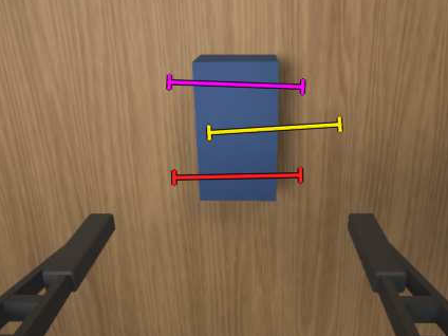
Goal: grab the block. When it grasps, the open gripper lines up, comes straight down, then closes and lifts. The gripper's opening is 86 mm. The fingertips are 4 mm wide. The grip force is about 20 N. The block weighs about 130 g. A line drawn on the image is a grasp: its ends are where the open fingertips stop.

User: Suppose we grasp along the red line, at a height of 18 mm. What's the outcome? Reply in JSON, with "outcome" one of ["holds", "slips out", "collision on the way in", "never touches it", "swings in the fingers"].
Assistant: {"outcome": "holds"}
